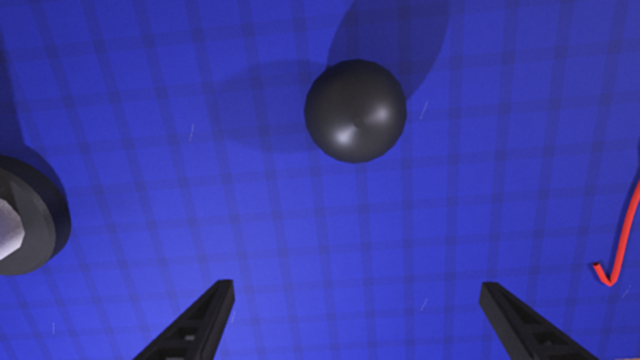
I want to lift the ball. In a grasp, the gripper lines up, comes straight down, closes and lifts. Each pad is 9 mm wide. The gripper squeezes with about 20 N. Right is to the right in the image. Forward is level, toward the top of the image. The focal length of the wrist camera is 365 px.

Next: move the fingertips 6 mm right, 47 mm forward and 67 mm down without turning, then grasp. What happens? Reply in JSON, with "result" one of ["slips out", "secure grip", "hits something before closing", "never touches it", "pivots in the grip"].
{"result": "never touches it"}

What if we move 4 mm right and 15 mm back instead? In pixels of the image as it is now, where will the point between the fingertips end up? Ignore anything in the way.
[365, 323]

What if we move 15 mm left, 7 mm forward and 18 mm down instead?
[315, 248]

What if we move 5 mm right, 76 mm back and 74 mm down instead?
[351, 316]

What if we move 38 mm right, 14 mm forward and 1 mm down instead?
[464, 257]
